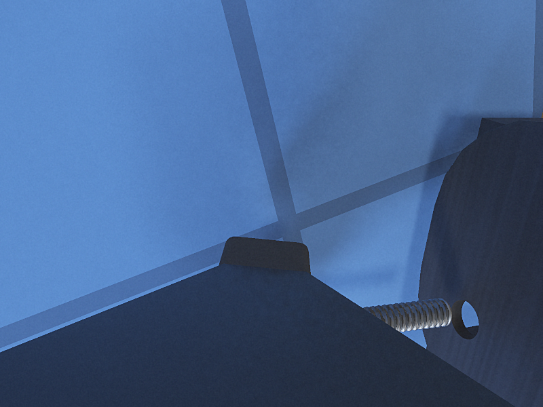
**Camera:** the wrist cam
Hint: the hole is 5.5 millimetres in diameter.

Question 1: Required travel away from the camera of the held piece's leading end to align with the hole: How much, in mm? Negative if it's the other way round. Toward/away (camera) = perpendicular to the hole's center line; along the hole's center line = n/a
-0.7
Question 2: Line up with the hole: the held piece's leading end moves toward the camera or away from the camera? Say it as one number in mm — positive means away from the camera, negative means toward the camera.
-0.7
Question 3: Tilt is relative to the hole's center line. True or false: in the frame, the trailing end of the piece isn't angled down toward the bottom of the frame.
True
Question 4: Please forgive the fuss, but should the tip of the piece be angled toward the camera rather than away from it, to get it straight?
No
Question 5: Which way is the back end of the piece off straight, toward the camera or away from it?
Away from the camera, by 3°.
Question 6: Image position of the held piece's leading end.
(444, 311)
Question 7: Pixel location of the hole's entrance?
(464, 319)
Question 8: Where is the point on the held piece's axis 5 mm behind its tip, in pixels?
(412, 315)
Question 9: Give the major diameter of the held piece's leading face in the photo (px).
28 px
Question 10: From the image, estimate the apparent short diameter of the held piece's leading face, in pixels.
16 px
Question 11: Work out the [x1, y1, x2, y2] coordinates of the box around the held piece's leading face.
[435, 298, 452, 325]
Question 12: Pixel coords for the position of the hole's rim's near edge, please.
(477, 317)
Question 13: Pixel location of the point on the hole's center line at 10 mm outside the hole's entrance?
(403, 329)
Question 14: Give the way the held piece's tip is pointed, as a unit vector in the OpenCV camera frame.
[0.96, -0.05, 0.28]
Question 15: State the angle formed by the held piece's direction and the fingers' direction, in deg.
72°
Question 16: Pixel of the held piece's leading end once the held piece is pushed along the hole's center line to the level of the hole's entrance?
(458, 309)
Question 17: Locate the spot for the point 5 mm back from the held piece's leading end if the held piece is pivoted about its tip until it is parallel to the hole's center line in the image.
(414, 316)
